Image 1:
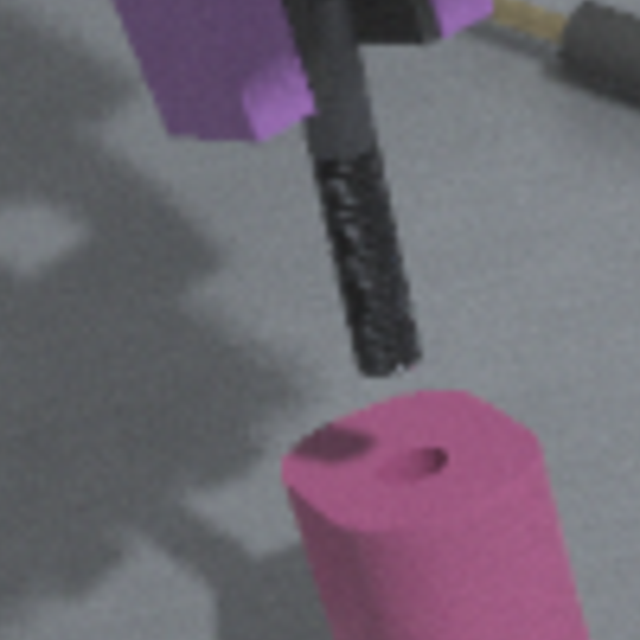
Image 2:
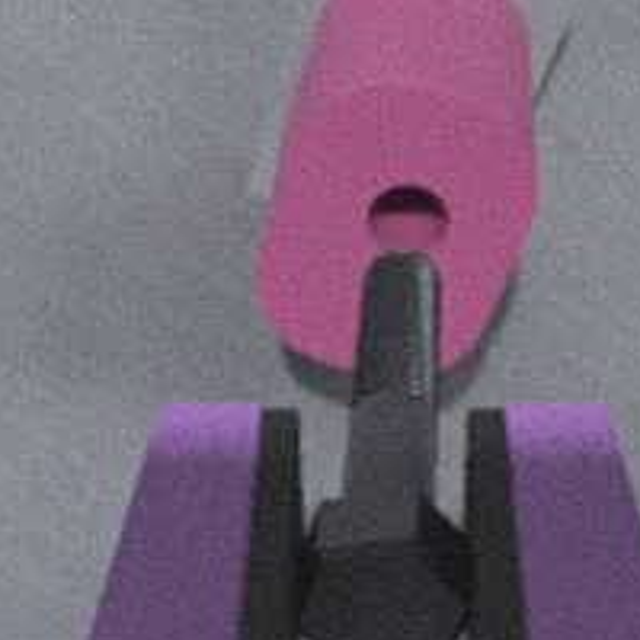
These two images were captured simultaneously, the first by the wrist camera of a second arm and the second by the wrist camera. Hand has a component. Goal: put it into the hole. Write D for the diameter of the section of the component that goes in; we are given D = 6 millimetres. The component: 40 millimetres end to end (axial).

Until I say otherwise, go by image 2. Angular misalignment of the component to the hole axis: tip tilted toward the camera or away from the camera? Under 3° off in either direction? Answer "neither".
Away
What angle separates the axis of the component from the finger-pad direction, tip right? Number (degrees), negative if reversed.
+2
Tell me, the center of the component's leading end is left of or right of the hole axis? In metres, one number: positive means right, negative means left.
0.000
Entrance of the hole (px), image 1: [412, 465]
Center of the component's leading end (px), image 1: [389, 362]
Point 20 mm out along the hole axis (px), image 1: [354, 260]
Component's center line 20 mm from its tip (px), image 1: [344, 150]
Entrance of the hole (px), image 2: [407, 221]
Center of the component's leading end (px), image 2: [401, 282]
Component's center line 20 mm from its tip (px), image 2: [393, 424]
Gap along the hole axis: 0.010 m
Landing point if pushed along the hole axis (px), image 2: [406, 213]
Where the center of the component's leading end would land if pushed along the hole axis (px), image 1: [418, 466]
